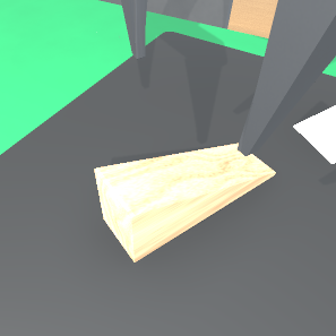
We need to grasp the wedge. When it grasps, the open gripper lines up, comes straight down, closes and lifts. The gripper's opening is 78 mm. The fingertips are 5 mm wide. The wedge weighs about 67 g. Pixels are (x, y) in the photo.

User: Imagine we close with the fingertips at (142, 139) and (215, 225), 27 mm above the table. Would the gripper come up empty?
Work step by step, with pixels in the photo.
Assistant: Way in: clear.
The fingers overlap it by 7 mm from their tips.
Width at the pads: 36 mm
Once gripped, the pads press on it about 5° from head-on.
Weight: about 67 g
Center of mass: (174, 193), 2 mm horizontally from the middle of where it's gripped
The pads can hold that.
Answer: No.
